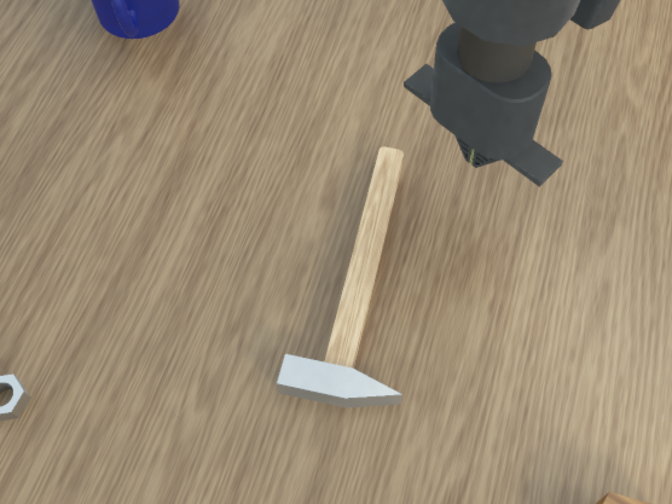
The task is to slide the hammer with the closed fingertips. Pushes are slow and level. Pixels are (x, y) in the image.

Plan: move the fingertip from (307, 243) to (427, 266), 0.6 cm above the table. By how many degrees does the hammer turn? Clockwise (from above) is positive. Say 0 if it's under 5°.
34

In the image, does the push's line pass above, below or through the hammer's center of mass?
Above it

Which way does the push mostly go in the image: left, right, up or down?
right
